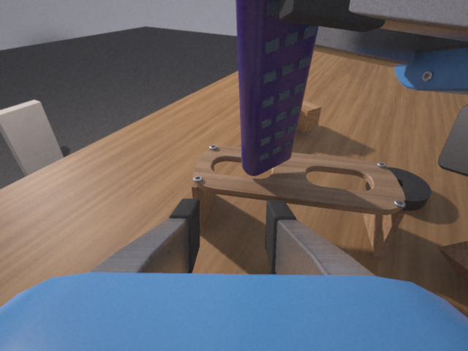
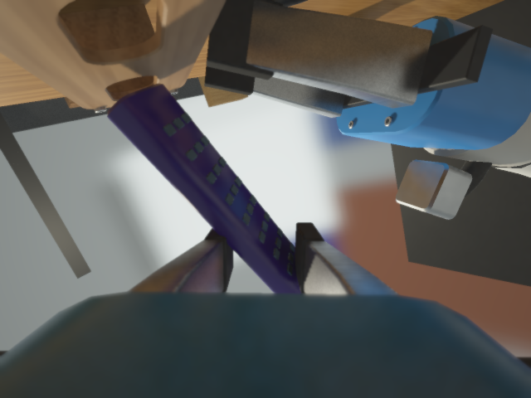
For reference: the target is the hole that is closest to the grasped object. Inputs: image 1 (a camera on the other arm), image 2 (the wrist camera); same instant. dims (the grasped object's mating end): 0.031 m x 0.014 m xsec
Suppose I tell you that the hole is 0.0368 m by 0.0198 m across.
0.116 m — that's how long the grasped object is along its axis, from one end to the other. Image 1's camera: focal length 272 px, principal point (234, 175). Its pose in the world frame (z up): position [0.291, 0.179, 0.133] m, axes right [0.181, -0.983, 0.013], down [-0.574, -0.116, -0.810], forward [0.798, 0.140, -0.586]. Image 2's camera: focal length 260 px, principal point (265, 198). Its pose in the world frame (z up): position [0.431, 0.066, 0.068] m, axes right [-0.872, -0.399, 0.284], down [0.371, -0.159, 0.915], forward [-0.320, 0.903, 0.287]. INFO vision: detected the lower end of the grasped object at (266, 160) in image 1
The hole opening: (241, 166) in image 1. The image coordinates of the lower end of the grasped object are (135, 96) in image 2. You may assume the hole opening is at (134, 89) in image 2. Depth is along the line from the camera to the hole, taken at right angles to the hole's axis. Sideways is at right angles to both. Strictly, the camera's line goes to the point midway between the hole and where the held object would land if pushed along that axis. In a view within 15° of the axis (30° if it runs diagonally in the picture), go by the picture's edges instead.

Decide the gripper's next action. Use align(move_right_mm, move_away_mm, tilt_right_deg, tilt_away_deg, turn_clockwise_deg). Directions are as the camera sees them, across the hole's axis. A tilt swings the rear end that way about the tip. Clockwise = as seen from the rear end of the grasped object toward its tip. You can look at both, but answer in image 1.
align(-14.6, 0.1, 1, 20, 40)
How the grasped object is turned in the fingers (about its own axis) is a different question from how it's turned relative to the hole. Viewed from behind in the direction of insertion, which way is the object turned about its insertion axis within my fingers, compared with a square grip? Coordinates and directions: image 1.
Anticlockwise
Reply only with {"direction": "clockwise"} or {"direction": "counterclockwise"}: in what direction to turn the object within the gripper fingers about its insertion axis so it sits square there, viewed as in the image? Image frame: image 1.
{"direction": "clockwise"}
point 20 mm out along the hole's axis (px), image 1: (242, 137)
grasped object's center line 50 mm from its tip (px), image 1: (273, 91)
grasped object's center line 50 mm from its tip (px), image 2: (218, 191)
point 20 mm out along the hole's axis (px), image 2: (153, 135)
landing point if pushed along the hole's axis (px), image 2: (129, 82)
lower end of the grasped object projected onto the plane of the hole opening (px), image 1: (266, 168)
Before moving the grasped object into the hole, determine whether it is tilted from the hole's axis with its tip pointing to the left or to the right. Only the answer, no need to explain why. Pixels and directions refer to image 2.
left
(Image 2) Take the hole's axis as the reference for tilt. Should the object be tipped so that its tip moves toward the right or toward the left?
Its tip should move toward the right.
